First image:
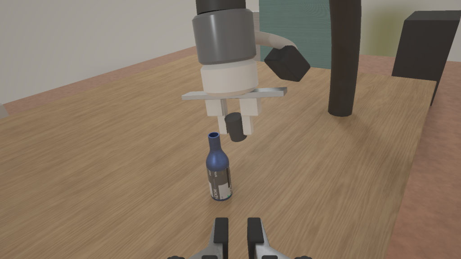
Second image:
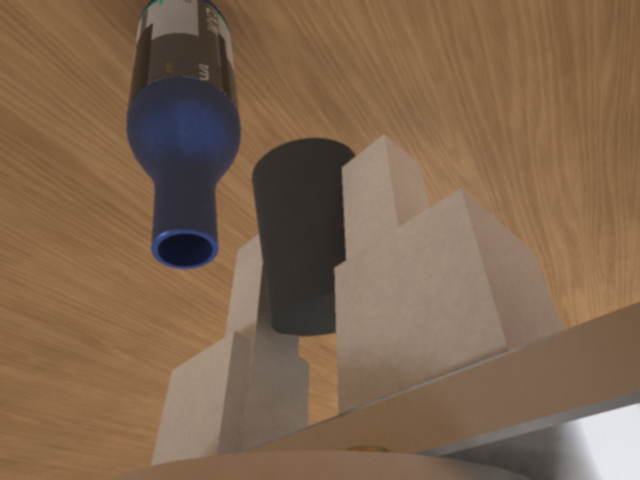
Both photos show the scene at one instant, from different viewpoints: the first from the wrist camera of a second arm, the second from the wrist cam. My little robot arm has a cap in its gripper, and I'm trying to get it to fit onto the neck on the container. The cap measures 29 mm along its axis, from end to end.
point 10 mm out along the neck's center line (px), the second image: (185, 286)
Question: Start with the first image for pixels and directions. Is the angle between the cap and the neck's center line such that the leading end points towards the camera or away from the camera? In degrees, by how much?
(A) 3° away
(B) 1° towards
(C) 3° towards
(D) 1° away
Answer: A
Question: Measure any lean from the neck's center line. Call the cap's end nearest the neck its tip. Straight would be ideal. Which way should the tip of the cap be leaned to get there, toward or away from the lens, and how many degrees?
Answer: Toward the lens, 3°
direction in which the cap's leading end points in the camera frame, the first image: [0.26, 0.80, 0.54]
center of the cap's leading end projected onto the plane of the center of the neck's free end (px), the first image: (239, 139)
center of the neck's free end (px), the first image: (213, 134)
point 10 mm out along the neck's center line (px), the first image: (212, 128)
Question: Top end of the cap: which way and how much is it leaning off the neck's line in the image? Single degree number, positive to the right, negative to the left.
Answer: -10°
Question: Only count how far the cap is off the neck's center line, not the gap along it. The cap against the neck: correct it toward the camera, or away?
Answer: away
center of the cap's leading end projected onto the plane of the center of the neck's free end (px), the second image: (301, 157)
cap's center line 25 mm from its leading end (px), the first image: (233, 119)
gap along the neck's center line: 4.3 mm
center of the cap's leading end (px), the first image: (239, 136)
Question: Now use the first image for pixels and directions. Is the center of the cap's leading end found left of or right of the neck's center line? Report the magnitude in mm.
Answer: right, 31.1 mm
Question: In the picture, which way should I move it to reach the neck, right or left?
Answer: left
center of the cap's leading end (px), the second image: (305, 172)
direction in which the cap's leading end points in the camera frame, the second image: [-0.18, -0.87, 0.46]
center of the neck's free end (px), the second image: (185, 250)
